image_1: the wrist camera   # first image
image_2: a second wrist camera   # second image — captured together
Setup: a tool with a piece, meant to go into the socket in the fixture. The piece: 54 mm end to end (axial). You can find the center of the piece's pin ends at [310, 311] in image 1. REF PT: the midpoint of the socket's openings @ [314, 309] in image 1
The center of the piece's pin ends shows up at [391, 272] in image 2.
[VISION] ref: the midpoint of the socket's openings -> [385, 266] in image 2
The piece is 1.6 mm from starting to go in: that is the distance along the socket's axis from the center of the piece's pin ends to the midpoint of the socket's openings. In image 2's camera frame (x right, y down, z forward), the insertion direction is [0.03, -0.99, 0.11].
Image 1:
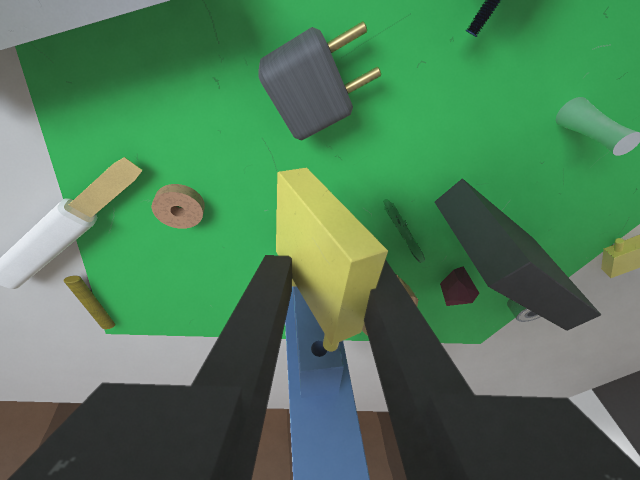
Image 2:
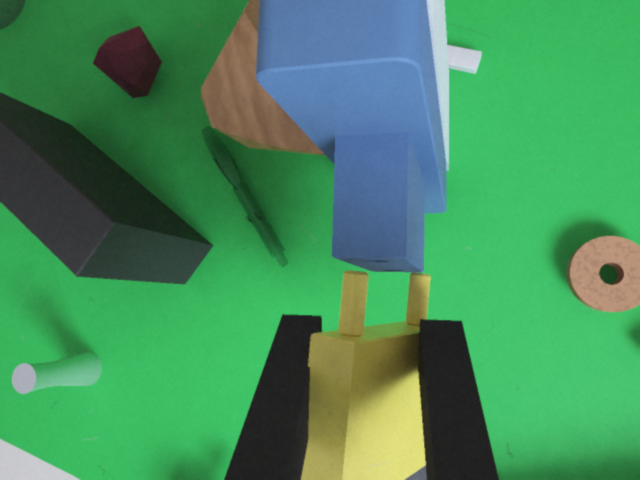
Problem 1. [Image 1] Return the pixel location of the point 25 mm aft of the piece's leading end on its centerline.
[316, 269]

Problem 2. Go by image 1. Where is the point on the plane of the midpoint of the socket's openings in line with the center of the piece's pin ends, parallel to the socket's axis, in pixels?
[310, 313]

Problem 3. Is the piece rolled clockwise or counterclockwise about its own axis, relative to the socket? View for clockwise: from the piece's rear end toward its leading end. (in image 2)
Counterclockwise

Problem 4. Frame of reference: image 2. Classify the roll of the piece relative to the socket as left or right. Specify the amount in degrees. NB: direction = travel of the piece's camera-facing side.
20.4° left

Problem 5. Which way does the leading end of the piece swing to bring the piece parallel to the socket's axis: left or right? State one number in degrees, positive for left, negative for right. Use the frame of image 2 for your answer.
4.2

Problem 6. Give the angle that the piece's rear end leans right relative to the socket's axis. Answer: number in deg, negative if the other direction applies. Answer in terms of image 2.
-4.2

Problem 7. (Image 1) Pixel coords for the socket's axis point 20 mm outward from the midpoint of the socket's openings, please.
[315, 281]

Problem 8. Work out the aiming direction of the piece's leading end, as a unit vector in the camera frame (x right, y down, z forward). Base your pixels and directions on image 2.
[0.09, -1.00, 0.01]

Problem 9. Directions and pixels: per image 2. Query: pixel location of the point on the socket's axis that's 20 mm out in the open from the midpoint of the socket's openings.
[383, 343]

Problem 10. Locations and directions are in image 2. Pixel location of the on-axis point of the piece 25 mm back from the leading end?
[382, 368]

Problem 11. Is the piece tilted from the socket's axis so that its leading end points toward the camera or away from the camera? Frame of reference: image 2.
Toward

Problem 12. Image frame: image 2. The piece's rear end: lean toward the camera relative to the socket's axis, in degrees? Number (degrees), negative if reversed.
-5.3

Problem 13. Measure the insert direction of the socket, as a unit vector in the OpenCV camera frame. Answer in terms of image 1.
[-0.03, 0.72, 0.69]

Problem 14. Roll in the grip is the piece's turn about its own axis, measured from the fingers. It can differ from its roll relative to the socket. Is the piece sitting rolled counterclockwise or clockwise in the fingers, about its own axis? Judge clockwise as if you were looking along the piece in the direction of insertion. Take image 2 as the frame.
Counterclockwise

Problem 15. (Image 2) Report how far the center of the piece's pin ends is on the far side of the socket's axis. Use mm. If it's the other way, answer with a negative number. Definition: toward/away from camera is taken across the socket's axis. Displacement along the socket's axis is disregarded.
-2

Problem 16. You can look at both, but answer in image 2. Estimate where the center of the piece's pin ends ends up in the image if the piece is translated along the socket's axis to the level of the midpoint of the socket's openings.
[391, 266]
